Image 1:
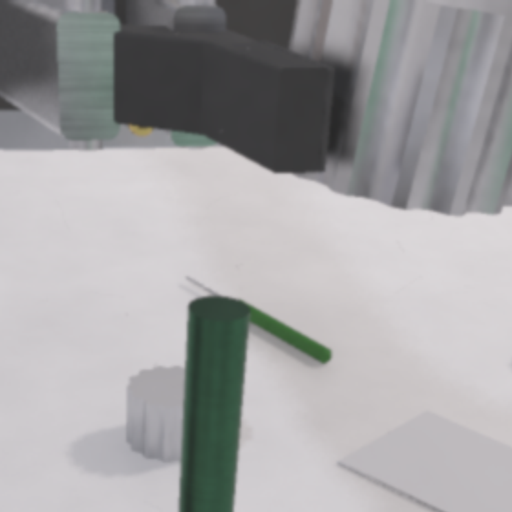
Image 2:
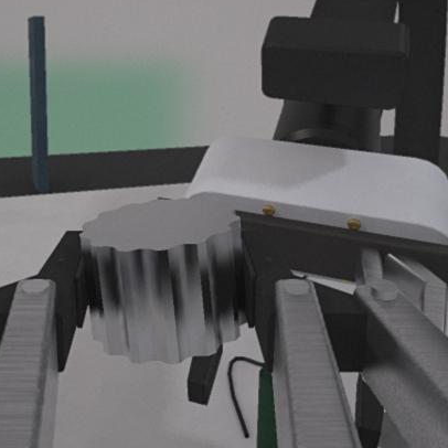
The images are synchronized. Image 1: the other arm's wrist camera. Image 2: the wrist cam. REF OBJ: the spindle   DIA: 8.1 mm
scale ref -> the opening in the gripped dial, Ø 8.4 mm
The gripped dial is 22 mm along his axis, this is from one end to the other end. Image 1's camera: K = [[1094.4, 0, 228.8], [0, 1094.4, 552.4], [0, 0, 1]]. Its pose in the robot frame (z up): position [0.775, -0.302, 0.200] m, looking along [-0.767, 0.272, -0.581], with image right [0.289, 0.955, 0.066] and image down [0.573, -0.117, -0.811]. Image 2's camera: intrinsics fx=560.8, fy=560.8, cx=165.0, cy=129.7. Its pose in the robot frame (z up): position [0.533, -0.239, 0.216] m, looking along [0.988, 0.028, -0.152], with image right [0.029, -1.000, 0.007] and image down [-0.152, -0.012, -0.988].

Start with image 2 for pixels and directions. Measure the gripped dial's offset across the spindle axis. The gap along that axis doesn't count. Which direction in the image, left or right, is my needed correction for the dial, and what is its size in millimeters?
Right, 23.4 mm

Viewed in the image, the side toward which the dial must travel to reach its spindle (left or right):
Right

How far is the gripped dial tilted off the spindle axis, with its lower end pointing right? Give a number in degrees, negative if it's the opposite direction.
6

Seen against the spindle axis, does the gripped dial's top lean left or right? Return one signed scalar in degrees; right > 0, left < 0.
-6

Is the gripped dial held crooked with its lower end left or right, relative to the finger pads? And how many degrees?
6 degrees right

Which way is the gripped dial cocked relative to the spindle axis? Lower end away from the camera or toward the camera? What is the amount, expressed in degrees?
1 degree away

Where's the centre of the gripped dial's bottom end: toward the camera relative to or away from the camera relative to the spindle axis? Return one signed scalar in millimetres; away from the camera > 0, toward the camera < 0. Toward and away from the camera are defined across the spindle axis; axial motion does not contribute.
-7.0
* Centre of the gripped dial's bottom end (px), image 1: (391, 174)
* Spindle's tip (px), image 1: (219, 307)
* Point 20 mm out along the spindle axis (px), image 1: (229, 148)
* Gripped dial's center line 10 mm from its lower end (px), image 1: (411, 93)
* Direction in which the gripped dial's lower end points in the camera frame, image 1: [-0.17, 0.82, 0.54]
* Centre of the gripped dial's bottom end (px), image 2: (169, 320)
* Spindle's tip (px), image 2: (277, 374)
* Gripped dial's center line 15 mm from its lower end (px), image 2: (162, 252)
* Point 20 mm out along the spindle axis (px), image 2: (281, 289)
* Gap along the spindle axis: 14.9 mm
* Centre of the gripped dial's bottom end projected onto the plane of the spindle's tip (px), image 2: (169, 385)
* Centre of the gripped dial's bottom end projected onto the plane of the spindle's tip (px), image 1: (375, 283)
